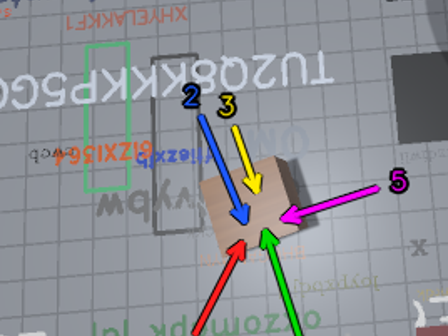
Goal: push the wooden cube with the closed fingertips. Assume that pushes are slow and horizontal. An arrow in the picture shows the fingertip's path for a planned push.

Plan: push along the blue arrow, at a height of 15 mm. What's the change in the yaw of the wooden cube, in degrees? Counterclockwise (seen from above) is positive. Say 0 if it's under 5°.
67
